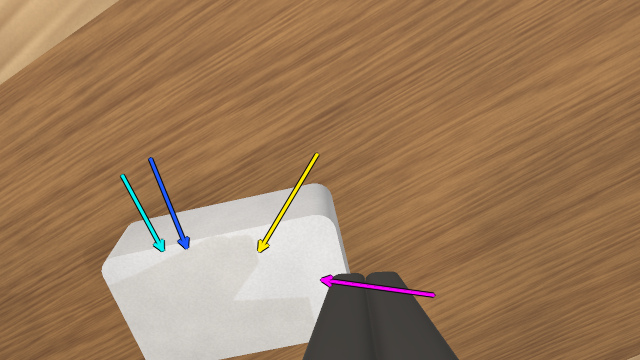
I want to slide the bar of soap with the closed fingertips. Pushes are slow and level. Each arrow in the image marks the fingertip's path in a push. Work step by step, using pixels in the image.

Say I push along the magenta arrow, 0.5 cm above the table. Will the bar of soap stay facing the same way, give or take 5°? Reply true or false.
Center of mass: (238, 277)
Path: (433, 295) to (322, 279)
Looking along the push, its line passes 0.1 cm left of the center of mass.
That leaves almost no lever to turn it.
Answer: true
